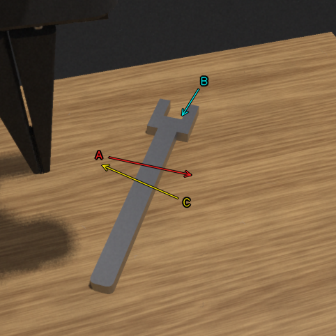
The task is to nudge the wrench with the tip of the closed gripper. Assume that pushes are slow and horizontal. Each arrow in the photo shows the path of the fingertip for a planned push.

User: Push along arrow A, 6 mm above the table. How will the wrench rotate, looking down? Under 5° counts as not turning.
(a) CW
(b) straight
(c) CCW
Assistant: a
